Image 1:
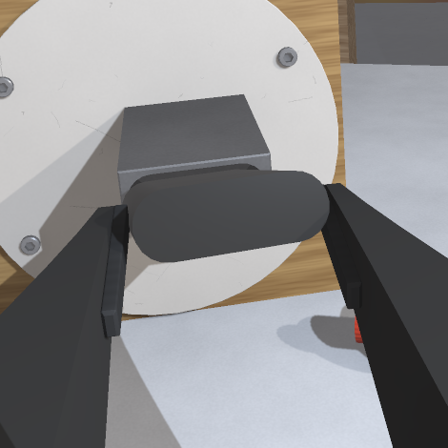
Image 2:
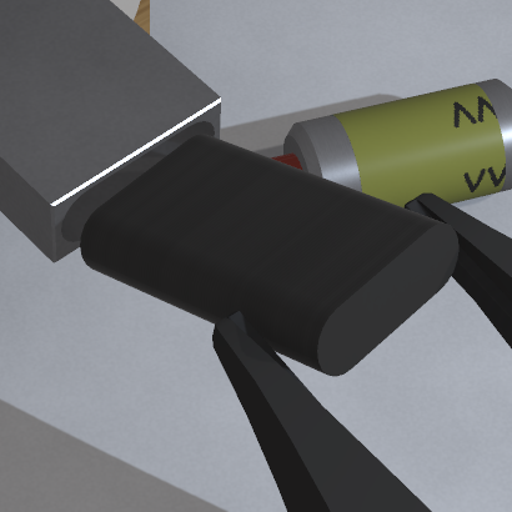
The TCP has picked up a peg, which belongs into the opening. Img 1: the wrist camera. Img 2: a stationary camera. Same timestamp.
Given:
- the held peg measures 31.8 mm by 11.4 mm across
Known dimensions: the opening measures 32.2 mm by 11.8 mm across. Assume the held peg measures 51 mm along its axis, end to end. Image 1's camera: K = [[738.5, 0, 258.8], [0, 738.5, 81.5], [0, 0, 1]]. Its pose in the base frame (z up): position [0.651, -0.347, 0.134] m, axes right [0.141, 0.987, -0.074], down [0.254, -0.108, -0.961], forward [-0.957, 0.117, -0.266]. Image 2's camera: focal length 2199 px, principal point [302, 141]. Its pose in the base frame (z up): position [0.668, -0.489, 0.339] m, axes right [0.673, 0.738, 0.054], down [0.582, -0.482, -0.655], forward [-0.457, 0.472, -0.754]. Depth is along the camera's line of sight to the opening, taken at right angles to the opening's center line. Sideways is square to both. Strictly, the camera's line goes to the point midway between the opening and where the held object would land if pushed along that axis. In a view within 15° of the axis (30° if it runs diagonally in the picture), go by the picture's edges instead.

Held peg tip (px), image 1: [193, 200]
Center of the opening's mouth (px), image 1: [197, 192]
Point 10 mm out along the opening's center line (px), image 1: [200, 210]
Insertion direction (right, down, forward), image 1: [-0.14, -0.25, 0.96]
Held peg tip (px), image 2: [152, 201]
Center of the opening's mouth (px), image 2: [139, 181]
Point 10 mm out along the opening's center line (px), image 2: [179, 218]
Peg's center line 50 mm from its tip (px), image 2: [385, 296]
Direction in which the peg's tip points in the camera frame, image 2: [-0.72, -0.26, 0.64]
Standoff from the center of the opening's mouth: 4.7 mm
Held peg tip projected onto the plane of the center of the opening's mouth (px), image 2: [133, 183]
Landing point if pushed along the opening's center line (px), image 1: [192, 192]
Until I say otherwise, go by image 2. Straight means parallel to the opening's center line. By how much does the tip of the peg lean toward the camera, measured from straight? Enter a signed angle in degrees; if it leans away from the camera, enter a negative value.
-16°
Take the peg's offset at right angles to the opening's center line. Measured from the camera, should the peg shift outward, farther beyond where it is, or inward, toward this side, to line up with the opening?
Outward
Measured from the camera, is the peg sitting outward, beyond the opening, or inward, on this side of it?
Inward
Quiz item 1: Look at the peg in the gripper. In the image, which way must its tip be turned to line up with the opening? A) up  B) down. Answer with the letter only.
A
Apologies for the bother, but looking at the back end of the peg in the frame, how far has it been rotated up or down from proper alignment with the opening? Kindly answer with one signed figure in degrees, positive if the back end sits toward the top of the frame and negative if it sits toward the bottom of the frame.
+15°
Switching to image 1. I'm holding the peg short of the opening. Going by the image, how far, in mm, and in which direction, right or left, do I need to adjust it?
1.2 mm, right
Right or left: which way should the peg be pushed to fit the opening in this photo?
It should be pushed to the right.
